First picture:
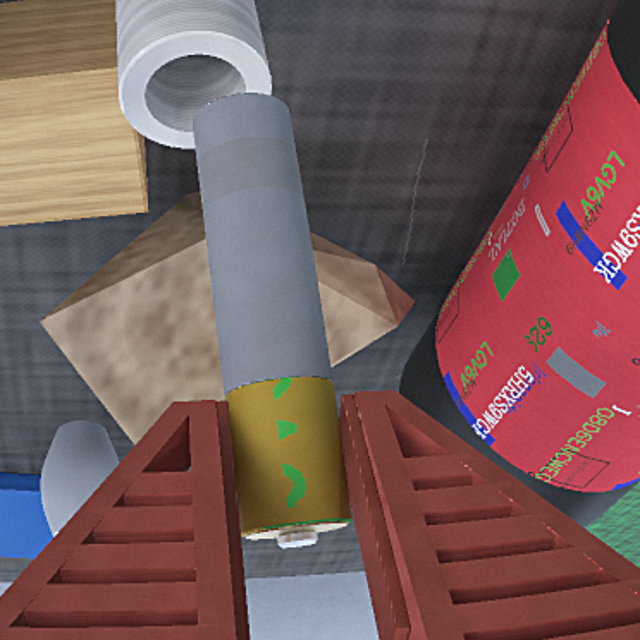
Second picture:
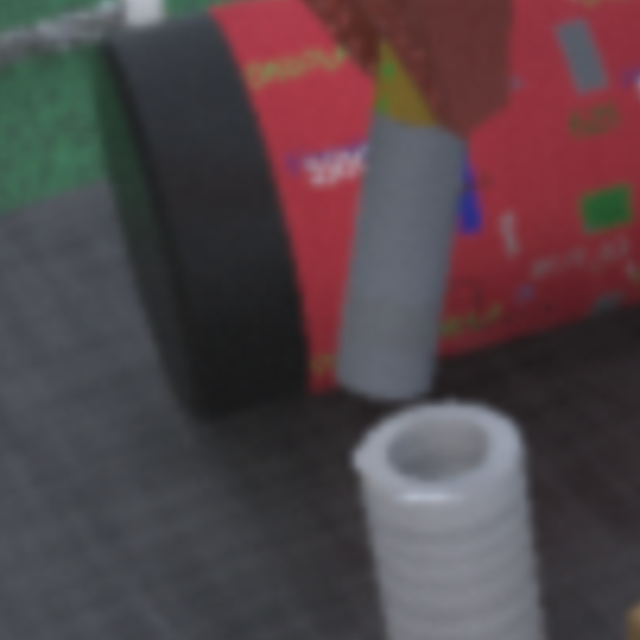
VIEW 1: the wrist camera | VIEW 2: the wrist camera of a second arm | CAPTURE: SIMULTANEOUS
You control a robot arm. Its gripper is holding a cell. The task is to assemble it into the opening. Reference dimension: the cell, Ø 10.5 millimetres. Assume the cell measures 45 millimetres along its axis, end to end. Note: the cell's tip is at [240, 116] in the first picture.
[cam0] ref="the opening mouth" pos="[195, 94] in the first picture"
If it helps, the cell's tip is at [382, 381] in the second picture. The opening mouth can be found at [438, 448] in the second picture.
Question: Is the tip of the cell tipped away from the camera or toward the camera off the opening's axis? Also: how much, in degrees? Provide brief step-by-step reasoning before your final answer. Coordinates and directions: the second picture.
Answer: If it were straight, the cell would be seen about 57° from end-on
It's seen about 67° from end-on
Its rear end leans 67 - 57 = 10° away from the camera, so its tip points toward the camera
Answer: Toward, 10 deg

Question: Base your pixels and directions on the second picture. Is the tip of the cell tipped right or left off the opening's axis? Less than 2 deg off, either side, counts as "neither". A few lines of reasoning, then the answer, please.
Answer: Tip at [382, 381]
30 mm back along its center line: [421, 116]
If it were straight, that would be at [344, 135]
The difference has a component of 78.9 px right
At about 9.76 px/mm, that's 78.9 / 9.76 = 8.1 mm
Its rear end leans asin(8.1 / 30) = 16° that way, so its tip points left
Answer: Left

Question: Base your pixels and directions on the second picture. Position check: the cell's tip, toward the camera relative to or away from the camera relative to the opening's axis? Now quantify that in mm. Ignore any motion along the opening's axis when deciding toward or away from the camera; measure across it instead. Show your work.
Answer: The second picture: tip at [382, 381], opening at [438, 448]
The first picture: tip at [240, 116], opening at [195, 94]
Let g be the gap along the axis, d the offset away from the second picture's camera, and s the offset to the right in the second picture
s ≈ -5.0 mm
In the second picture it looks 8.0 mm out along the axis: 0.82 g + 0.58 d + 0.01 s = 8.0
In the first picture it looks 4.5 mm across the axis (right is positive): 0.86 d - 0.51 s = 4.5
Solving: g = 8.2 mm, d = 2.3 mm
Answer: Away, 2.3 mm
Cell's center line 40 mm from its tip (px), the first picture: [291, 489]
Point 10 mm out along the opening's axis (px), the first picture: [202, 153]
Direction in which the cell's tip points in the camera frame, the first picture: [-0.09, -0.90, 0.42]
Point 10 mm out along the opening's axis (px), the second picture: [428, 372]
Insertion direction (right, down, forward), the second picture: [0.07, 0.86, 0.51]
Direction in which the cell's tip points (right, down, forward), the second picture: [-0.17, 0.93, 0.31]
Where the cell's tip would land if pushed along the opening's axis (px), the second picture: [391, 443]
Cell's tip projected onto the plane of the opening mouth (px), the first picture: [232, 68]
